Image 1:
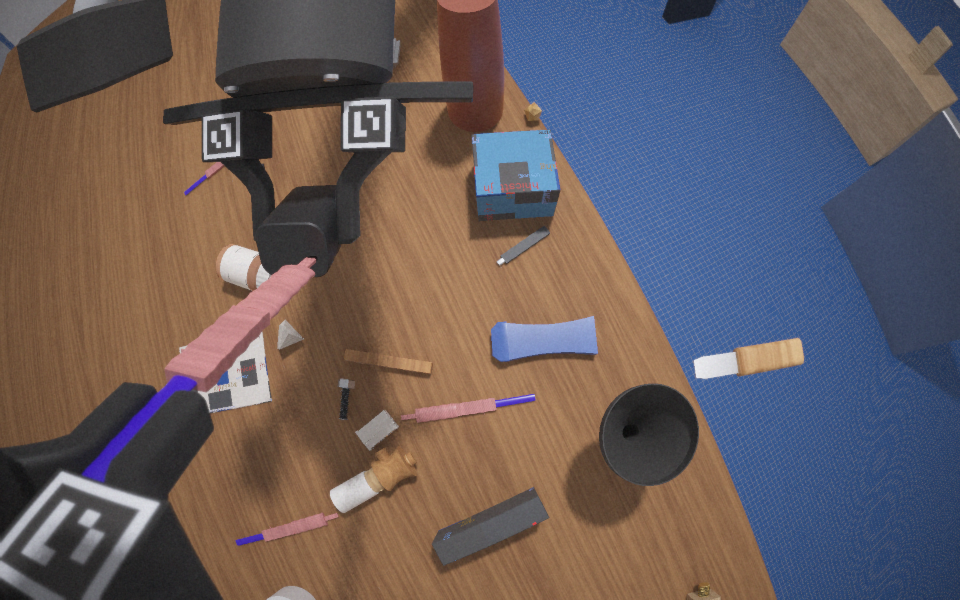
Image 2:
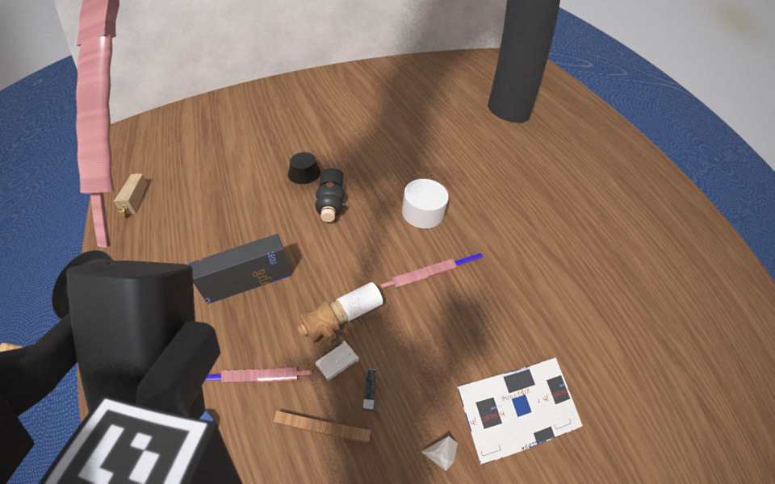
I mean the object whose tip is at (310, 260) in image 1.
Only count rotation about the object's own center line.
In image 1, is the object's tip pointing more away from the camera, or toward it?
Away
